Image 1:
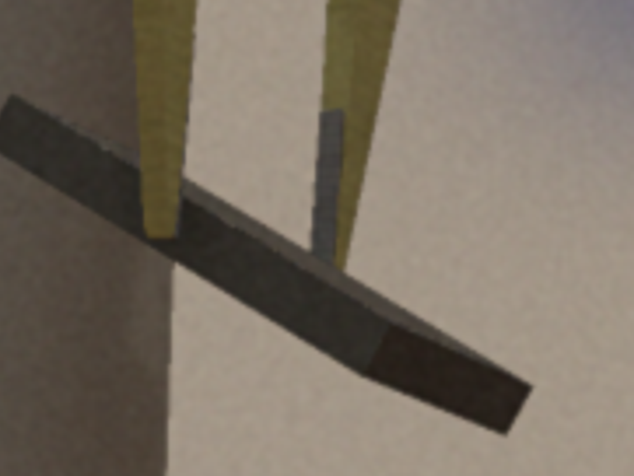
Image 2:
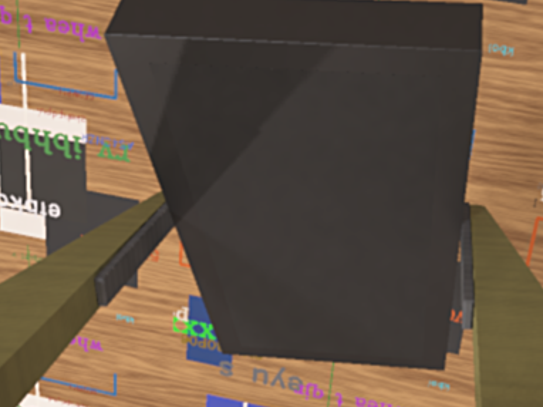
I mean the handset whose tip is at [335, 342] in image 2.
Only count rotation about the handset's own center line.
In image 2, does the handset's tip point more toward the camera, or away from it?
away
